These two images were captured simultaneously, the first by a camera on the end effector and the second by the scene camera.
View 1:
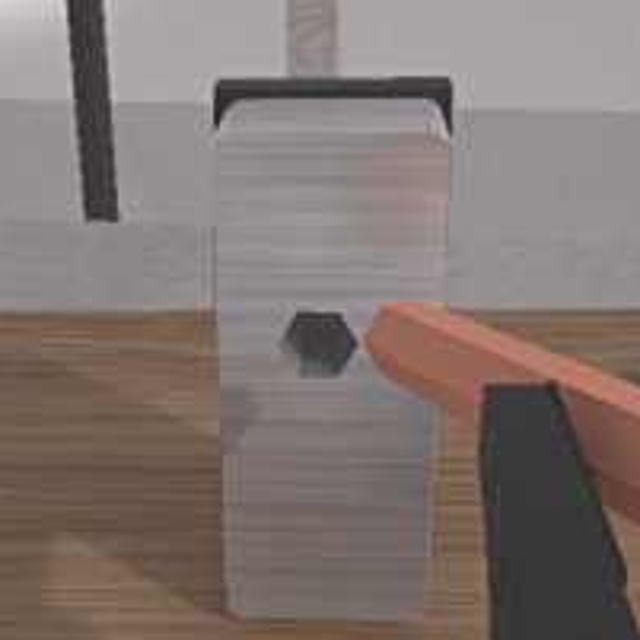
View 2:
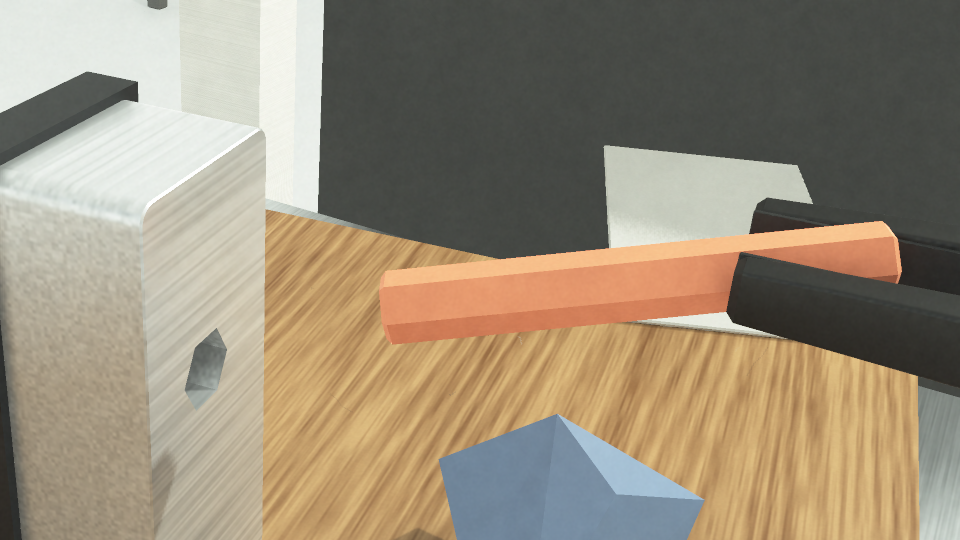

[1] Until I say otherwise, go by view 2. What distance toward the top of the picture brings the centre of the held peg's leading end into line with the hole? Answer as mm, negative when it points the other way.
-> -18
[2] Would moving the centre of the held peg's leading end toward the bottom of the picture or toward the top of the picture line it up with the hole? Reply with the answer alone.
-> down
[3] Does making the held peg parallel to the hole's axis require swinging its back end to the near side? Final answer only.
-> yes
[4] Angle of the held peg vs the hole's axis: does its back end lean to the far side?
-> yes
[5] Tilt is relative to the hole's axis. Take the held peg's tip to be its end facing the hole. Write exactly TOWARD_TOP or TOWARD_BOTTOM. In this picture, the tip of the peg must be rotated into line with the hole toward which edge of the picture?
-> TOWARD_TOP
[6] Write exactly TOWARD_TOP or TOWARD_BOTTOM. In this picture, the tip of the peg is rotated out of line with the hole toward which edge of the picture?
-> TOWARD_BOTTOM
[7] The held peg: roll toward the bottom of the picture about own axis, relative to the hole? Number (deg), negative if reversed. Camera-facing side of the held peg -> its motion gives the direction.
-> 0
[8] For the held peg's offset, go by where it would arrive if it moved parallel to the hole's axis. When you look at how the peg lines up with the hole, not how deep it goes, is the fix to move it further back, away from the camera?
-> No
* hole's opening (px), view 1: x=318, y=344
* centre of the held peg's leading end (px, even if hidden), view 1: x=398, y=337
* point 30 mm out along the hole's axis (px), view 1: x=313, y=417
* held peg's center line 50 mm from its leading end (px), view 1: x=553, y=412
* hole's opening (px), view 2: x=206, y=369
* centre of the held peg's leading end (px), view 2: x=383, y=308
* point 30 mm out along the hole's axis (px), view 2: x=367, y=412
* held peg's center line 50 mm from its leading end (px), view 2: x=677, y=279
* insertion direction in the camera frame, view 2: [-0.94, -0.22, 0.25]
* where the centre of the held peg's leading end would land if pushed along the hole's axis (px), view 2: x=242, y=273
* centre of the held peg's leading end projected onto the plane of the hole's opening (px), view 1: x=393, y=278
